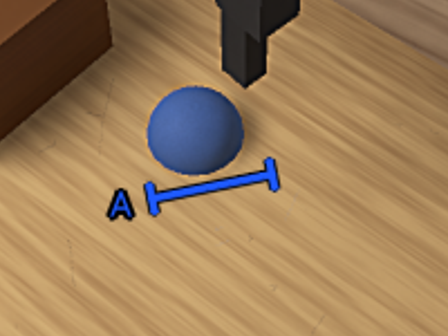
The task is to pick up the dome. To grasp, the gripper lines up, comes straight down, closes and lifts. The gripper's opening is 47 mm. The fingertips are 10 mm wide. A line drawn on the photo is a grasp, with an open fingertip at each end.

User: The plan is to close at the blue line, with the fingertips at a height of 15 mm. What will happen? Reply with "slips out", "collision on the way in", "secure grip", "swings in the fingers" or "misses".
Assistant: misses
